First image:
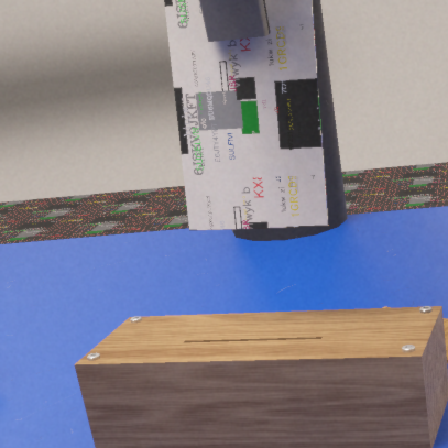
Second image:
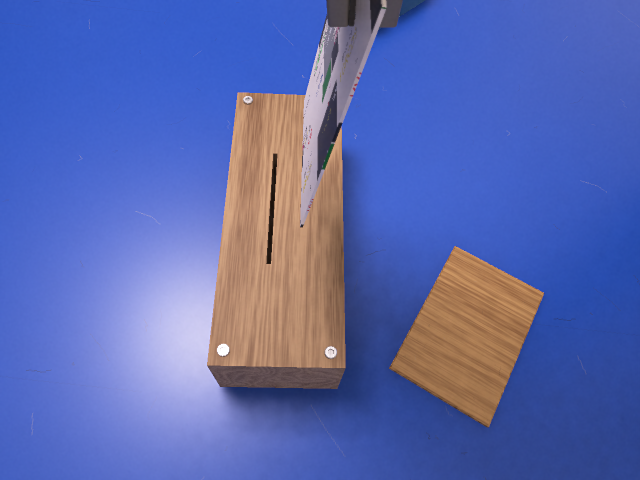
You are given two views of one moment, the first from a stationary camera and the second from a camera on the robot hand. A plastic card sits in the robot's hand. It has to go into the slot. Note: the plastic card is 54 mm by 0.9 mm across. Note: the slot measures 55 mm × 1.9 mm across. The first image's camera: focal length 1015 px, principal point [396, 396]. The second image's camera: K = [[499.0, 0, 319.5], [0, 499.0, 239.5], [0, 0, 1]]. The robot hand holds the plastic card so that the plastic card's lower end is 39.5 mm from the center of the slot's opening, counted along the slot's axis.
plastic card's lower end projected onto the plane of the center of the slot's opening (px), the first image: [274, 327]
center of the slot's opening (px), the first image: [251, 339]
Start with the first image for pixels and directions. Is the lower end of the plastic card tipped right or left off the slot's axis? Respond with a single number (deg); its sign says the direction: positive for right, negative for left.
-4.1
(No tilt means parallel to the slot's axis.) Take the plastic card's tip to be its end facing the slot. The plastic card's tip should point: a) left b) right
b
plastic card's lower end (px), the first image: [258, 228]
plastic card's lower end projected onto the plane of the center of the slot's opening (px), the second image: [301, 216]
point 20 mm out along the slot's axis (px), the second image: [270, 178]
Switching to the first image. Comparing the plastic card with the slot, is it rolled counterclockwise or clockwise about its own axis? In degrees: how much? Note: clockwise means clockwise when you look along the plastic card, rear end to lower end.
0.0°
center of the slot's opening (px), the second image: [272, 205]
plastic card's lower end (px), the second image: [303, 160]
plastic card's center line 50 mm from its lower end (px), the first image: [245, 88]
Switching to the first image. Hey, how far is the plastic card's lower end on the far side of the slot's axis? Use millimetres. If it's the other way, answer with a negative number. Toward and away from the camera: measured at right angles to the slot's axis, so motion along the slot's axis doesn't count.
10.0
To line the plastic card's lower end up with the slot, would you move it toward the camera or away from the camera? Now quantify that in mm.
toward, 10.0 mm
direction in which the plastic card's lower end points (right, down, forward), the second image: [-0.21, 0.44, 0.87]
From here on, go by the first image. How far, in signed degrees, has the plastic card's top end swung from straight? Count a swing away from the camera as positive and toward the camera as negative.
+8.1°
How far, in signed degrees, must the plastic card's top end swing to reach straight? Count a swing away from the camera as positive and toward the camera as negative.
-8.1°
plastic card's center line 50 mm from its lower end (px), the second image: [336, 51]
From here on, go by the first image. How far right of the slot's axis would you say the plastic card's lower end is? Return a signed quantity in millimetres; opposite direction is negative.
9.2
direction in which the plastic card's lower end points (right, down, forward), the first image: [0.06, 0.96, 0.27]
